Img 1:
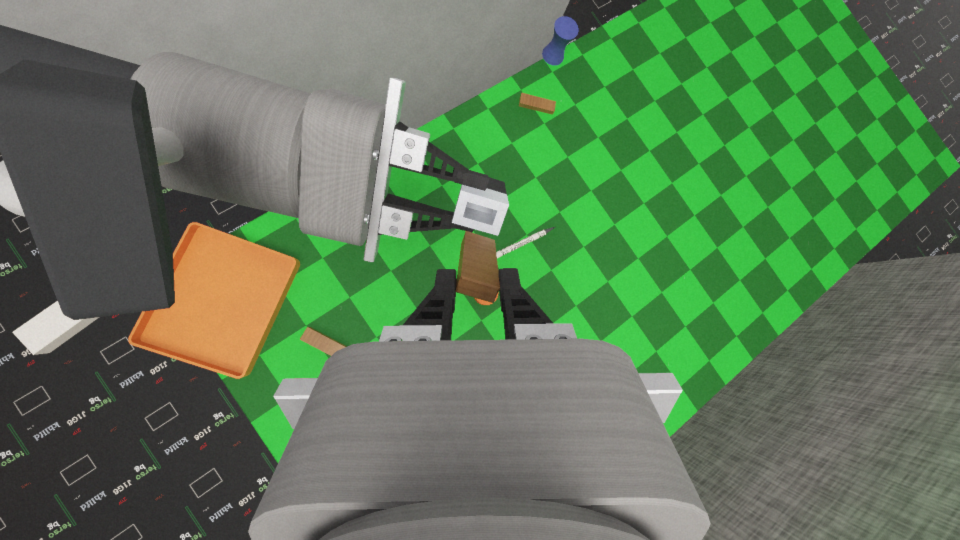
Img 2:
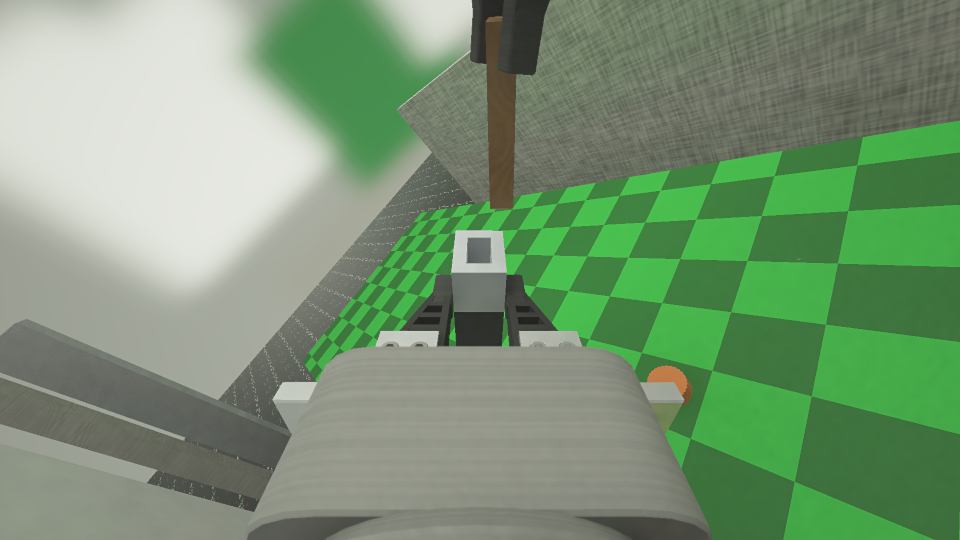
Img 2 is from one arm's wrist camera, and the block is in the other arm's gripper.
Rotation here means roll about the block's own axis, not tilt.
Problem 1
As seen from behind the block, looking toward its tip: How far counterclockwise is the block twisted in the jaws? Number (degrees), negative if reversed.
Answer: -19
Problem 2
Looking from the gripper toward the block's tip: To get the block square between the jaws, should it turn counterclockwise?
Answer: yes
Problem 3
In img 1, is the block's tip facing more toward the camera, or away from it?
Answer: away
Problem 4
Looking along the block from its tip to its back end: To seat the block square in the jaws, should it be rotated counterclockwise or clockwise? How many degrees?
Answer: 19° clockwise
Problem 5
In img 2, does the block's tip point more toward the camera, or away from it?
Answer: away
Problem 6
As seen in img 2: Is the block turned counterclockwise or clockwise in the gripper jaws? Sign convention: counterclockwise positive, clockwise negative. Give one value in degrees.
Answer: -19
